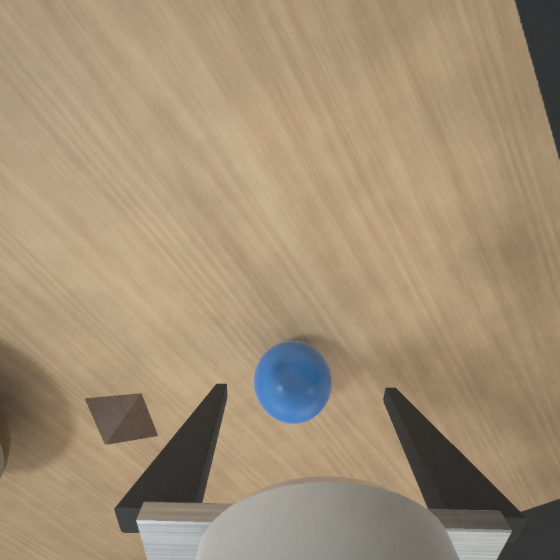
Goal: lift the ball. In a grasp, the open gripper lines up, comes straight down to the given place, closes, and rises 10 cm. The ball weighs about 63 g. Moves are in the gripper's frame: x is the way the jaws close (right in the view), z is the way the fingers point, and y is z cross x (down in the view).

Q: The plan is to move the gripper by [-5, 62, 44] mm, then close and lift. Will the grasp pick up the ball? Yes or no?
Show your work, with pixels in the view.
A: Open fingertips: [234, 411] and [345, 413]
Their height above the table: 36 mm
Way in: clear.
The fingers overlap it by 14 mm from their tips.
They meet a corner or a slope.
That's too steep for friction to hold.
Answer: No
